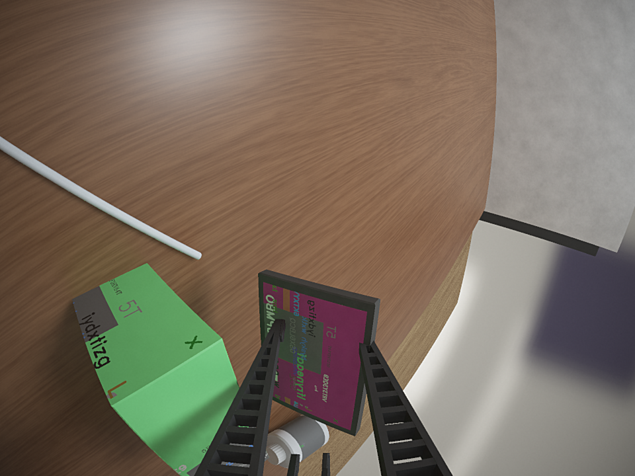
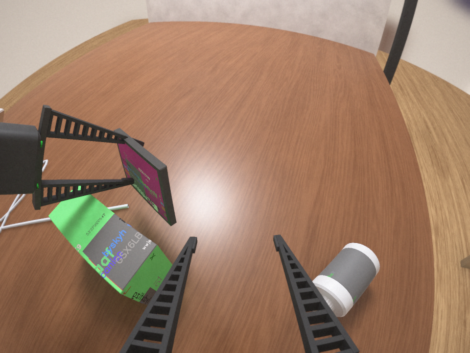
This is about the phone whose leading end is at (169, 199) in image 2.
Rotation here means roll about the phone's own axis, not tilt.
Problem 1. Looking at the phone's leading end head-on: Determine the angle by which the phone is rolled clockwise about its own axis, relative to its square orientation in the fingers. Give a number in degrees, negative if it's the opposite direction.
-31
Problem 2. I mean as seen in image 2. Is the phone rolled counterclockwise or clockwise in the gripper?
Counterclockwise
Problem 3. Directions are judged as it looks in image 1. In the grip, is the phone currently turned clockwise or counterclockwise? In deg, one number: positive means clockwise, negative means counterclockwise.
31
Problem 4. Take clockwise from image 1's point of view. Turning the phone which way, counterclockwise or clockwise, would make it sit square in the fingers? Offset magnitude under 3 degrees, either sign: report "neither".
Counterclockwise
